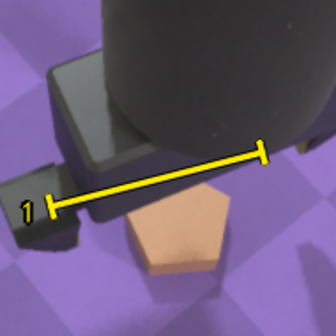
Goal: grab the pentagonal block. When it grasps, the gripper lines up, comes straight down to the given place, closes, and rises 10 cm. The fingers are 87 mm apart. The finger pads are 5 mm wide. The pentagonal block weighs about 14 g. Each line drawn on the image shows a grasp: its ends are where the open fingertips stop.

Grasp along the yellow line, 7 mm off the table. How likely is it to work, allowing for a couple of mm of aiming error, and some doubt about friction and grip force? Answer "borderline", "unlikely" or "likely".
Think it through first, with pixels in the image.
Open fingertips: (51, 206) and (262, 152)
Way in: clear.
The fingers overlap it by 7 mm from their tips.
They meet a corner or a slope.
That's too steep for friction to hold.
Answer: unlikely
